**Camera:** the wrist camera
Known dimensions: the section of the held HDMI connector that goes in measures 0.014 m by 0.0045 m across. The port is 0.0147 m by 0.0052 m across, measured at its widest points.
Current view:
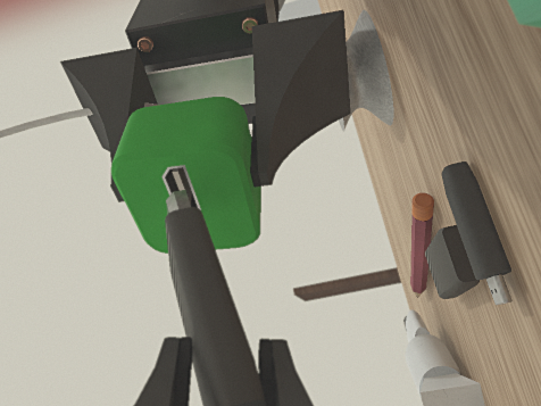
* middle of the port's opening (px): (181, 191)
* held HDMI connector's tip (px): (177, 214)
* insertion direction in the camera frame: [0.08, -0.66, 0.75]
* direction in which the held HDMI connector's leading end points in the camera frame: [-0.26, -0.58, 0.77]
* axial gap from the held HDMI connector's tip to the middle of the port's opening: 7 mm
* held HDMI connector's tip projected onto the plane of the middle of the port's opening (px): (181, 191)
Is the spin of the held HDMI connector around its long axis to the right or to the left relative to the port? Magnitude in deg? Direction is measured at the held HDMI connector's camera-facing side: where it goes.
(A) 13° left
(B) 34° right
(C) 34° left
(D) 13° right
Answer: D
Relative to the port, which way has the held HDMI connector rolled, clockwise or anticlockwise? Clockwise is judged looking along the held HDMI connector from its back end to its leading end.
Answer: clockwise
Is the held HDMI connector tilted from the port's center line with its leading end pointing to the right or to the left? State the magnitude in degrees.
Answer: left, 18°
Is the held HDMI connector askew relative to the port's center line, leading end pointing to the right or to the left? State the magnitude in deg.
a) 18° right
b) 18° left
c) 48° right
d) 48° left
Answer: b
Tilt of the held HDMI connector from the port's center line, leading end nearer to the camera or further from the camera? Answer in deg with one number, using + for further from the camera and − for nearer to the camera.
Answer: 9
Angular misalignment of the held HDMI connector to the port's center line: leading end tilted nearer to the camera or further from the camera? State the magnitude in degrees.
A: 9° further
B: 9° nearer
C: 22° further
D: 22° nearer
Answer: A
